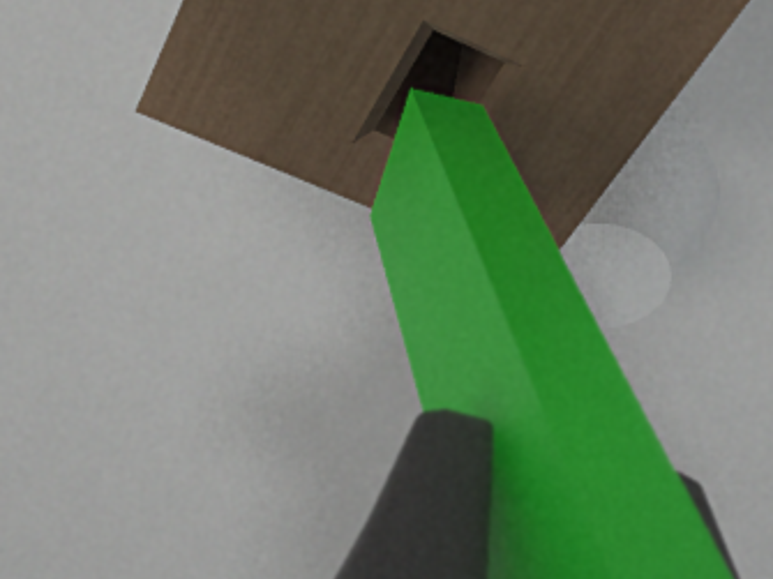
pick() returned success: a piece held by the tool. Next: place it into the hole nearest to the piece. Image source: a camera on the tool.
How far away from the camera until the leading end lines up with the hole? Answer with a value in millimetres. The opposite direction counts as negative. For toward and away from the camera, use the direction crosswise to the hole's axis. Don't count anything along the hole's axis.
-2.4

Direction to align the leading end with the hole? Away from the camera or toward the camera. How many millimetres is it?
2.4 mm toward

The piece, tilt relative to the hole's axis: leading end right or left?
left

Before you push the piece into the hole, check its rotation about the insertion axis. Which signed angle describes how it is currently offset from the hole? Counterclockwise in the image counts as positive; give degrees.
+7.4°

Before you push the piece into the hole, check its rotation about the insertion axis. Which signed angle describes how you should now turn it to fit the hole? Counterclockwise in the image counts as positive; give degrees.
-7.4°

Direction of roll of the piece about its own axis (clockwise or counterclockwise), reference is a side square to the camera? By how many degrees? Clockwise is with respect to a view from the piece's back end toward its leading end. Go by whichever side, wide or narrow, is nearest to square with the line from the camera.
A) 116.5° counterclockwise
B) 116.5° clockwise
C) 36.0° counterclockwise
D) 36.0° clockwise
D

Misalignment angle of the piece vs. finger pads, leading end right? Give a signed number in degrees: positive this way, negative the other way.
-11.2

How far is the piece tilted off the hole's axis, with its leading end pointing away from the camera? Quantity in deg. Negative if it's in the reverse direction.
16.1

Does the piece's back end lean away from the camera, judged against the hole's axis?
no

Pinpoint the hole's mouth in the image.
[436, 106]

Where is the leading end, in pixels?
[424, 158]

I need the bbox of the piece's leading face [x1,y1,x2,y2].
[377, 93, 473, 219]

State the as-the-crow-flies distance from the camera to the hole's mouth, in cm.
15.9 cm

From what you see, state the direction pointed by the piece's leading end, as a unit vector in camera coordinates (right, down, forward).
[-0.28, -0.40, 0.87]

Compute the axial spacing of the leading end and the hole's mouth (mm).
7.6

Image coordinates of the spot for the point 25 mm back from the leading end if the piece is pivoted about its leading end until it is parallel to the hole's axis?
[396, 305]

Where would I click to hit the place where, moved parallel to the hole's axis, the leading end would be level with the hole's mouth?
[431, 120]
